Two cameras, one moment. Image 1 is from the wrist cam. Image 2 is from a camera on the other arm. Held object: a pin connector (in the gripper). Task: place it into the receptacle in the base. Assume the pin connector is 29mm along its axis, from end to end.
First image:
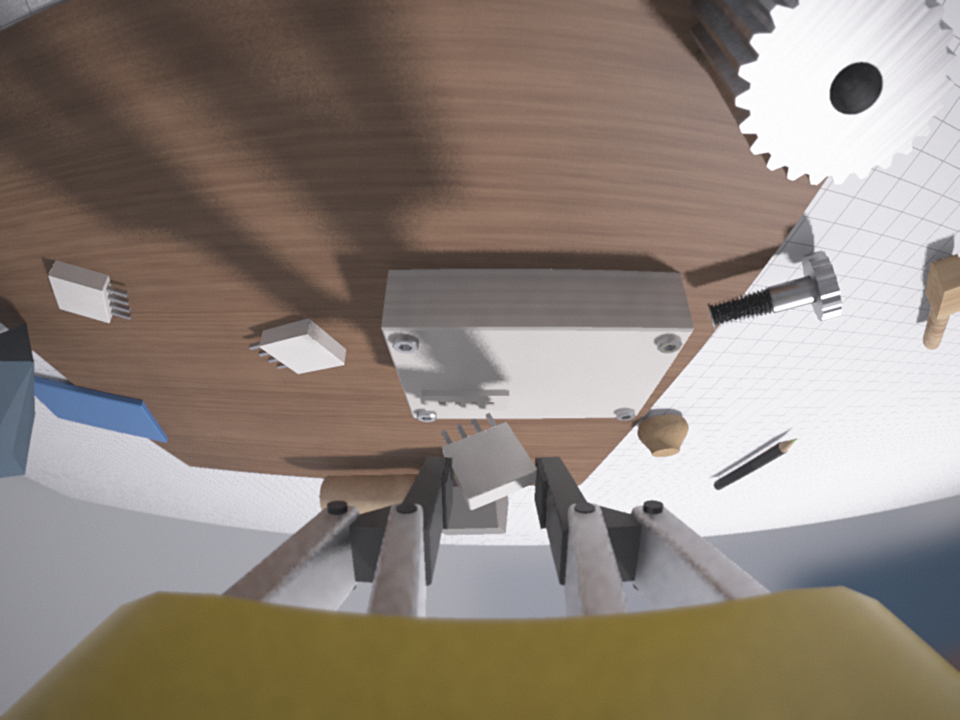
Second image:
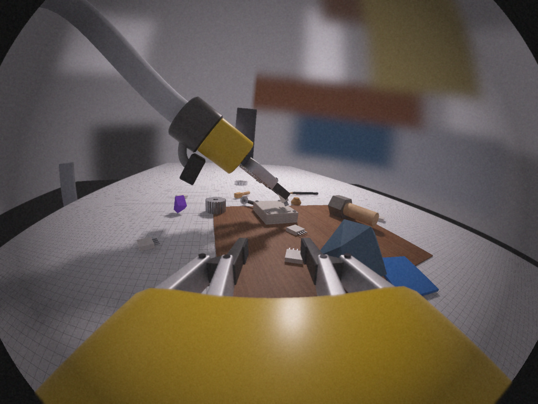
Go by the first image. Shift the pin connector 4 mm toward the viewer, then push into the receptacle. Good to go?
Not yet. Swing the pin connector's back end 22.9 degrees to the left and 23.6 degrees away from the viewer, pivoting on its tip. Then make that move, and guide it straight in.
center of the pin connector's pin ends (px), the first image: (465, 423)
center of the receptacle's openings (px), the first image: (465, 403)
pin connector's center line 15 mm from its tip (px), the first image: (484, 456)
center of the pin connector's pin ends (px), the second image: (287, 205)
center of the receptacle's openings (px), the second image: (284, 208)
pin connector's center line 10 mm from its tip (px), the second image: (284, 200)
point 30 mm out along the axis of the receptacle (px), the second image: (286, 192)
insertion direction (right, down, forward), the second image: [-0.08, 0.96, 0.27]
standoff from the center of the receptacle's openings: 5 mm
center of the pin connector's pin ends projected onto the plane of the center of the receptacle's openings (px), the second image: (286, 208)
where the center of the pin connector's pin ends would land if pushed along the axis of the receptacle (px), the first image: (466, 408)
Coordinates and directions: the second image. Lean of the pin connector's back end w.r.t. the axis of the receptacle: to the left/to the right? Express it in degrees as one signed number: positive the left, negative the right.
29.8
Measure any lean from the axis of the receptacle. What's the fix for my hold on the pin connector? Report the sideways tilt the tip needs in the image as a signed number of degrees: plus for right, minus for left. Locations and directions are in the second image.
-29.8°
